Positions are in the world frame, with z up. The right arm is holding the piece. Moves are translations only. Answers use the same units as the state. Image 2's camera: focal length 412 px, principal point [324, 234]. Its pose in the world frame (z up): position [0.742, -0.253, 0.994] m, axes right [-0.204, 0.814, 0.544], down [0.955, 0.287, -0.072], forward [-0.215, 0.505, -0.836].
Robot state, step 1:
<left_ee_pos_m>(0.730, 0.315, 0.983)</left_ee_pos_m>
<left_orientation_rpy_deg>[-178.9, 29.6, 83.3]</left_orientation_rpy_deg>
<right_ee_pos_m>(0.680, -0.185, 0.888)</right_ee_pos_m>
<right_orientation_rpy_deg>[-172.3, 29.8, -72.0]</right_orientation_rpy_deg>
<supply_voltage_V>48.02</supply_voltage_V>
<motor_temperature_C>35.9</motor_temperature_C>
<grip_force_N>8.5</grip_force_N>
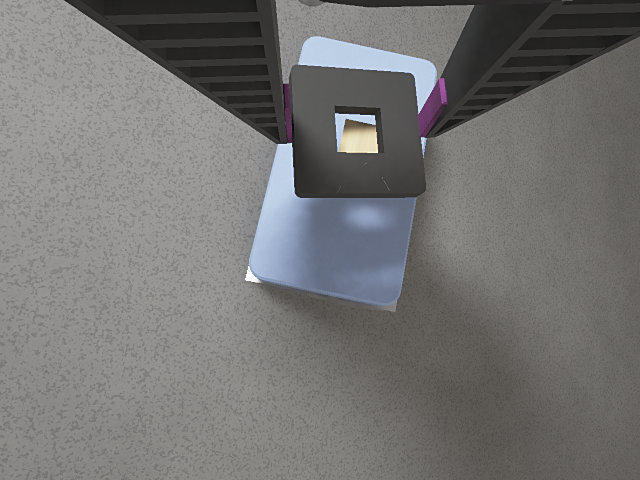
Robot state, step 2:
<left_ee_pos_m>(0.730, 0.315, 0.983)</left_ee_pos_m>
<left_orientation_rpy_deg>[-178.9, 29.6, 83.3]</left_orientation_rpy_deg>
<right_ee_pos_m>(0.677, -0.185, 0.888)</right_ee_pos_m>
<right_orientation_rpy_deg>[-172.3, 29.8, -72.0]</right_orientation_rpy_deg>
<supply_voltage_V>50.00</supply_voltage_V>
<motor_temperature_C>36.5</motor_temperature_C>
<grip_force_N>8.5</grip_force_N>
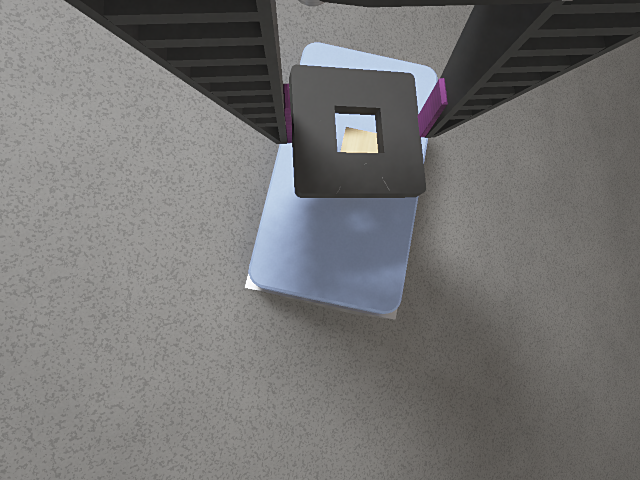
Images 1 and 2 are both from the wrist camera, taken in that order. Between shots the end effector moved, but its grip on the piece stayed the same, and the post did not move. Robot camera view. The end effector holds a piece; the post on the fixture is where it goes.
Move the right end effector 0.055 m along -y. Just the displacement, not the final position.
(0.000, -0.055, 0.000)
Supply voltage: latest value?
50.00 V
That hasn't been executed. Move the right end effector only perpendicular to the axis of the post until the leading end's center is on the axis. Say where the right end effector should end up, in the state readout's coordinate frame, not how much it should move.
(0.679, -0.182, 0.890)
